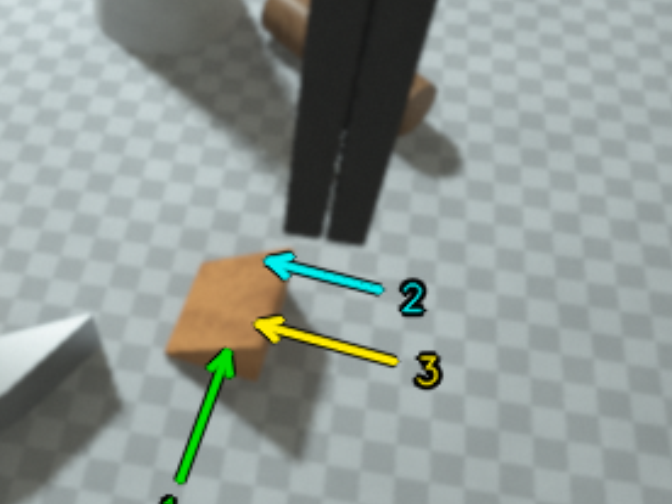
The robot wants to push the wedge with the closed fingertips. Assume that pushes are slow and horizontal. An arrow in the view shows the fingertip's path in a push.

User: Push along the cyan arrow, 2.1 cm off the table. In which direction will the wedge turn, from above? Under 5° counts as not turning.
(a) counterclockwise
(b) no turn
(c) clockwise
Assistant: a

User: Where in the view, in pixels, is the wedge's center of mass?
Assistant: (240, 312)
